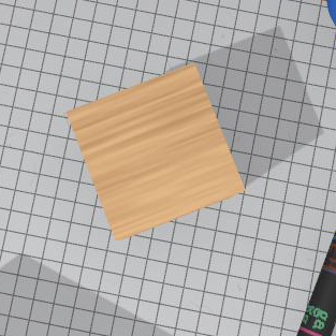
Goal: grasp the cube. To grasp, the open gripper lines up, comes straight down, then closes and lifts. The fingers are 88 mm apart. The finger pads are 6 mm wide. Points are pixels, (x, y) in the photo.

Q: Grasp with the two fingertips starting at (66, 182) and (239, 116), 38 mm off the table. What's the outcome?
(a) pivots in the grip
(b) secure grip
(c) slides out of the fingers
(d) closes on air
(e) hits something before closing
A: b
